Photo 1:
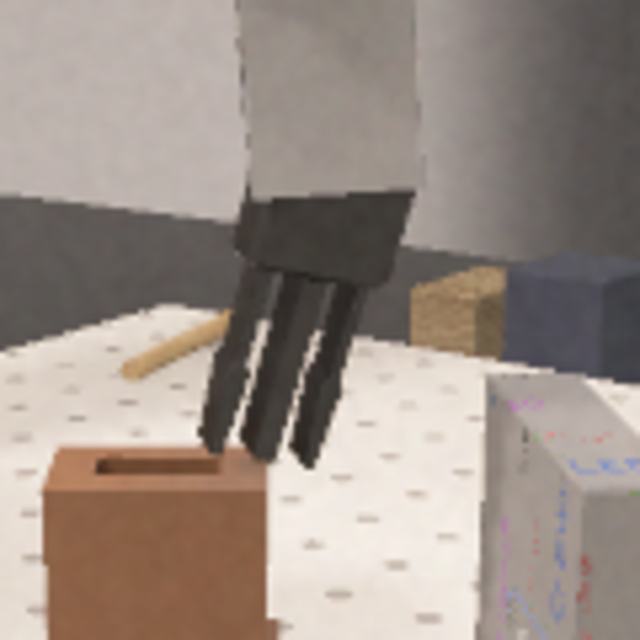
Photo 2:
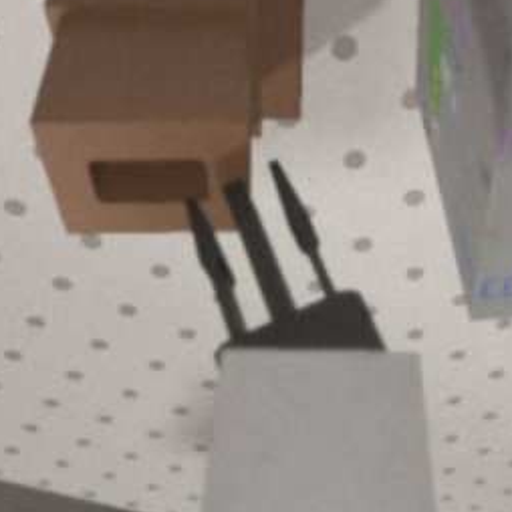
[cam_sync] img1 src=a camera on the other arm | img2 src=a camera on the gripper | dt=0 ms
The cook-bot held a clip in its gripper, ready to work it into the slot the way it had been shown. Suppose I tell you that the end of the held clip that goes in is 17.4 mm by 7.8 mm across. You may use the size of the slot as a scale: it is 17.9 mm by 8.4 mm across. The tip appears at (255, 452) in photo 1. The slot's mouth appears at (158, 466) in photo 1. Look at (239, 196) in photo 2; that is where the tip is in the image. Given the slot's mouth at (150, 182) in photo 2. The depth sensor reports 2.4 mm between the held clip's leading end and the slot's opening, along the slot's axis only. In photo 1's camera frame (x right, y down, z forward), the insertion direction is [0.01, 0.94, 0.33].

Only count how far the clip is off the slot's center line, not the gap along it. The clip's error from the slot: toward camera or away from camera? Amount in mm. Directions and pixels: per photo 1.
Toward camera, 1.5 mm.
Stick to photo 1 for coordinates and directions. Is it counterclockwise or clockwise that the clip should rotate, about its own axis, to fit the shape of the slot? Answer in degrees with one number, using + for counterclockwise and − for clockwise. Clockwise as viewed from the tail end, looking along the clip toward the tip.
-18.0
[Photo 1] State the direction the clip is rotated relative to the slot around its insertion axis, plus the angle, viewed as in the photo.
counterclockwise, 18.0°
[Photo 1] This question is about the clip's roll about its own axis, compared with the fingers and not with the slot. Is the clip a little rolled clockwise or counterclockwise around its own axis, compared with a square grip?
counterclockwise
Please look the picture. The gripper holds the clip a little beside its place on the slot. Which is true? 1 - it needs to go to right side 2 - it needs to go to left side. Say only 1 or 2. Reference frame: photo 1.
2
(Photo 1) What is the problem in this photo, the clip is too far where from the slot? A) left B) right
B
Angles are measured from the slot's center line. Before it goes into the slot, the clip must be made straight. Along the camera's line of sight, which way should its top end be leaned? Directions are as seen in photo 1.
Away from the camera
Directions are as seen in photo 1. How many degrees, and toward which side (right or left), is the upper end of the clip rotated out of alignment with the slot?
15.1° to the right
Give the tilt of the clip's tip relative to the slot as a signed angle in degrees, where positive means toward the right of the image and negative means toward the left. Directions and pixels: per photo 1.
-15.1°
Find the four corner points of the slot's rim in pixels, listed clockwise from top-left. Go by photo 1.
(98, 457), (222, 457), (221, 475), (92, 475)
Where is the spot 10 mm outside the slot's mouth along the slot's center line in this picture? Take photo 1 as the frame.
(157, 398)
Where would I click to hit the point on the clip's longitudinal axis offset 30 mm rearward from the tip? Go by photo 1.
(313, 251)
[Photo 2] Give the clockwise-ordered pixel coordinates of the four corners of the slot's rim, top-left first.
(85, 160), (205, 159), (210, 202), (97, 203)
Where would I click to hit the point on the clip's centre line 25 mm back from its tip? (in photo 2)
(286, 319)
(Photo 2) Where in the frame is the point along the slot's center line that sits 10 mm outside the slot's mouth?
(145, 226)
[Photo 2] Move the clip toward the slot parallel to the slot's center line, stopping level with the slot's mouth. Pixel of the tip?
(239, 186)
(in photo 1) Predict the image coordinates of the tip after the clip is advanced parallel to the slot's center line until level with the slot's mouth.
(255, 468)
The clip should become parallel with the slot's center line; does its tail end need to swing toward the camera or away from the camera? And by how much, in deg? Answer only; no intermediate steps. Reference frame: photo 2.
toward, 0.3°
